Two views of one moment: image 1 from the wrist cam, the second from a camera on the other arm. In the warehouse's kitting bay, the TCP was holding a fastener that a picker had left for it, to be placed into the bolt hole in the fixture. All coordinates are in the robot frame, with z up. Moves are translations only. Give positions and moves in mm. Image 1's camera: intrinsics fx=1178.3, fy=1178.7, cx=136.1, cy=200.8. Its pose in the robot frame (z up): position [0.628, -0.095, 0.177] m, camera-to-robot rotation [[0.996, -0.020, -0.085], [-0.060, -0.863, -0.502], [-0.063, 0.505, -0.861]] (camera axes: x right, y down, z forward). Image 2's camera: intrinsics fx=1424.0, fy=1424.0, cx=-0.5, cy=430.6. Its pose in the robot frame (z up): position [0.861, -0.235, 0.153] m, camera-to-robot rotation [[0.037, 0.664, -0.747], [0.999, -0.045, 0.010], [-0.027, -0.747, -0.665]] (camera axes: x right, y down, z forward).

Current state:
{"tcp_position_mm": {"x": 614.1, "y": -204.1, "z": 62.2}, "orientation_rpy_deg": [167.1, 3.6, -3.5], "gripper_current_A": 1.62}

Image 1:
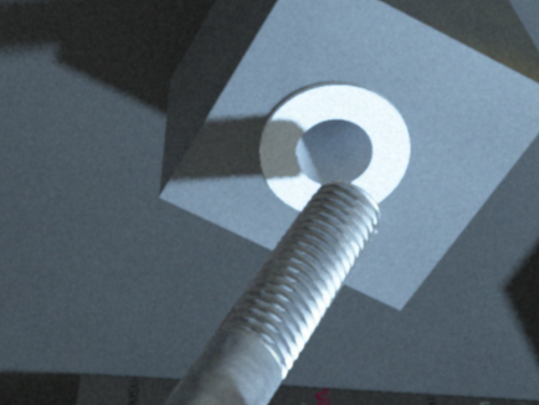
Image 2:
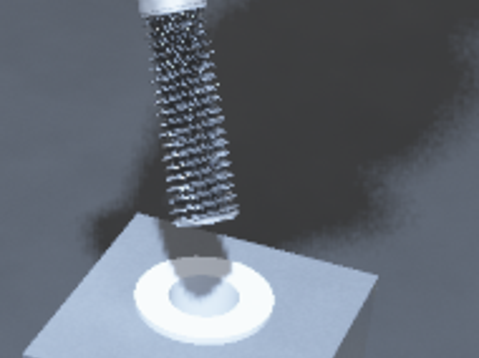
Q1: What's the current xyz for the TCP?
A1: {"x": 614.1, "y": -204.1, "z": 62.2}
